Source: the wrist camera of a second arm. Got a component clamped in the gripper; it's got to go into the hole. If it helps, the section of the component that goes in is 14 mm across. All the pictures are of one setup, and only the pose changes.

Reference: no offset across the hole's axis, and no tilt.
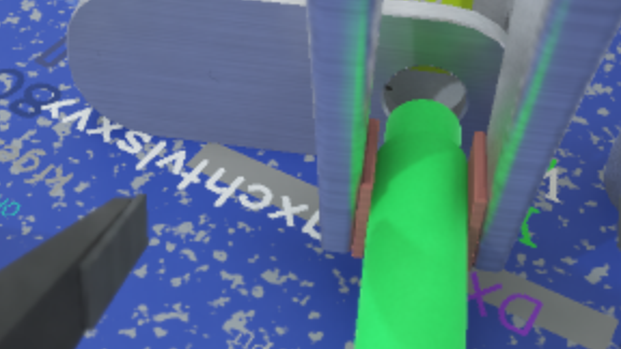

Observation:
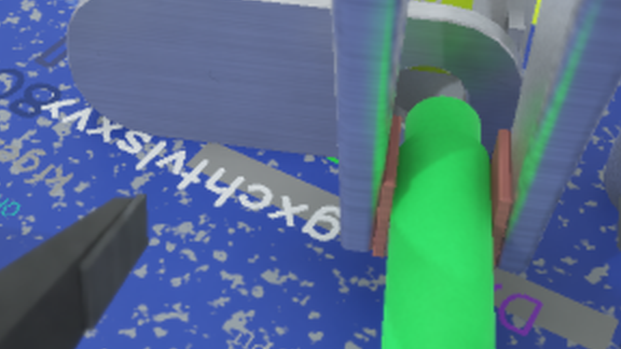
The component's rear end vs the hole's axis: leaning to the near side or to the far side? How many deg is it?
0°
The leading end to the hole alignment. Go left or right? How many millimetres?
Left, 4 mm
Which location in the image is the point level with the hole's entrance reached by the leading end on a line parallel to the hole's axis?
(443, 91)

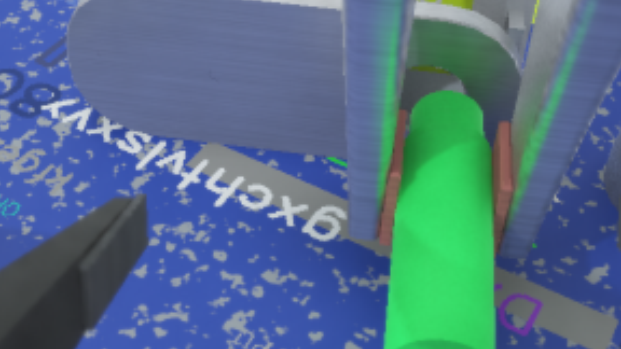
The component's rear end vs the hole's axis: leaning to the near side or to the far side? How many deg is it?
0°
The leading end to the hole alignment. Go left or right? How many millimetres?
Left, 4 mm
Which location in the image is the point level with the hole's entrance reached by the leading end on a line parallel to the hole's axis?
(447, 107)

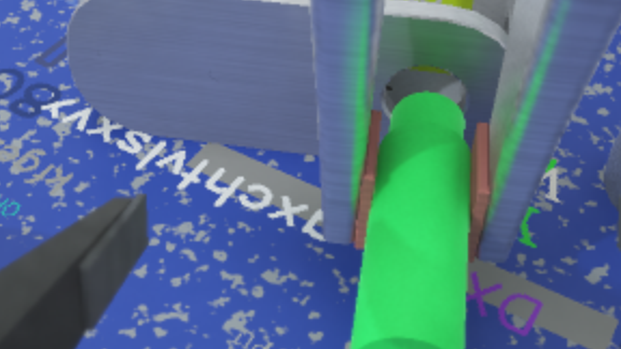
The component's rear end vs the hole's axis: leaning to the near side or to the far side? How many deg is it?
Near side, 2°
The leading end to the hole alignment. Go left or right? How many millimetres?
Left, 1 mm
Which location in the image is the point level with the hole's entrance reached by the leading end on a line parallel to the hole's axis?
(428, 98)

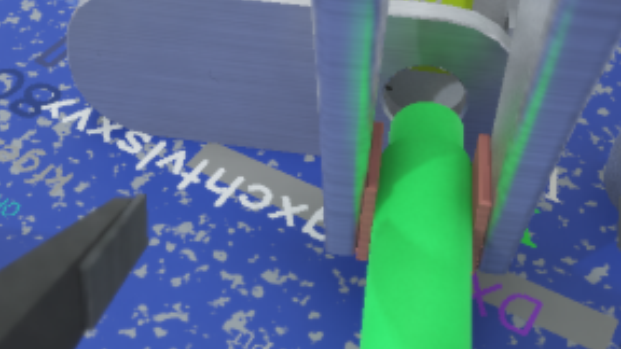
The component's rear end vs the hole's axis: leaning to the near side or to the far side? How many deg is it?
0°
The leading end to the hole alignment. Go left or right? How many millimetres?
Left, 1 mm
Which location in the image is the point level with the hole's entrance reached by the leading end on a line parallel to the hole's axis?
(428, 101)

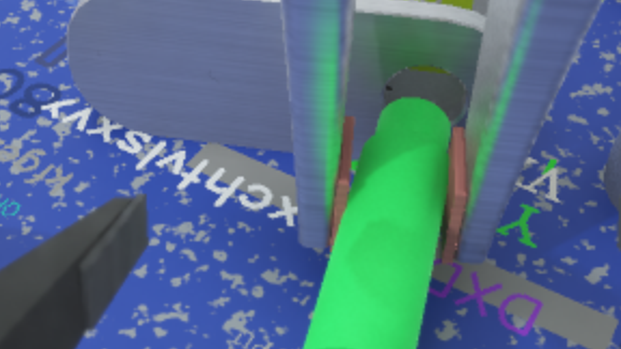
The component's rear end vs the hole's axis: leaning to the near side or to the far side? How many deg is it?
Far side, 1°
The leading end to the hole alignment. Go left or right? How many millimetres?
Right, 1 mm
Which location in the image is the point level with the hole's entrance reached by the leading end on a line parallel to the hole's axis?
(416, 105)
